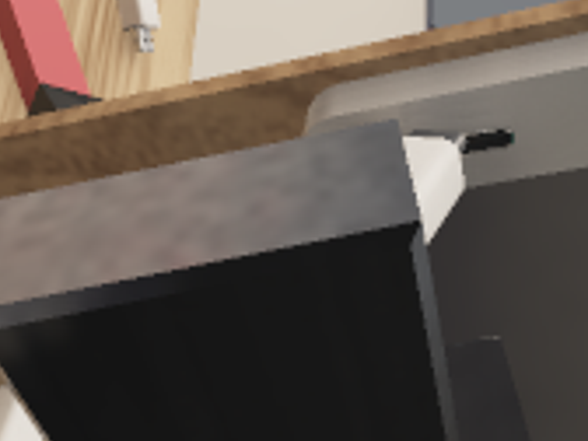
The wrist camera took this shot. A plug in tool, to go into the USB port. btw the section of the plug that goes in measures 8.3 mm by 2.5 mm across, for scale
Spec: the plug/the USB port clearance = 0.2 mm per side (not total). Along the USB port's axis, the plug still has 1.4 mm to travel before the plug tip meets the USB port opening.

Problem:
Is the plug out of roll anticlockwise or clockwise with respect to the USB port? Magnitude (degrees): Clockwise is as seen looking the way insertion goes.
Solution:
Clockwise, 5 degrees
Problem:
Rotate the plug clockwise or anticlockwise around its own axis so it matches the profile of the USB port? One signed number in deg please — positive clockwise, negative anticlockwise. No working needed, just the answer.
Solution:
-5
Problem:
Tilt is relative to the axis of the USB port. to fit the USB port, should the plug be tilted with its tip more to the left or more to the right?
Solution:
left
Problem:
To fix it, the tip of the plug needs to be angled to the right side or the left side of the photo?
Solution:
It needs to be angled to the left side.
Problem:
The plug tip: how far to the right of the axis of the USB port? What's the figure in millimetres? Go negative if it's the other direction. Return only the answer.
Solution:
-5.6
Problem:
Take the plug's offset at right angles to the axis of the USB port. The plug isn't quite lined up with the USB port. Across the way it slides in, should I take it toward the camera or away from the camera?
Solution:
away
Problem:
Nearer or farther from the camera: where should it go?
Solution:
farther
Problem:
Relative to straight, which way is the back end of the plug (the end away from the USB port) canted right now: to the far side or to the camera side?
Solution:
Camera side
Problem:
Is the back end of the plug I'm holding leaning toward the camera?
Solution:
Yes.
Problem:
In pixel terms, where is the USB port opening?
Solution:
(480, 141)
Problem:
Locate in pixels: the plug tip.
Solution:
(438, 137)
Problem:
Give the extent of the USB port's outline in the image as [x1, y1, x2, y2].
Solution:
[448, 129, 512, 154]
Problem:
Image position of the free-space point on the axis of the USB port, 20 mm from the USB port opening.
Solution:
(480, 241)
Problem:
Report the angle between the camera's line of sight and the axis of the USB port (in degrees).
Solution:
37 degrees
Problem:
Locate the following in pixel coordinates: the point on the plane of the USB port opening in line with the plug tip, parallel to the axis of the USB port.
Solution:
(438, 131)
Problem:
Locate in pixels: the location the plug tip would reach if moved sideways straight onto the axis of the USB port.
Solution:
(480, 148)
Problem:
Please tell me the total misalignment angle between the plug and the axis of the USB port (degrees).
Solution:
20 degrees
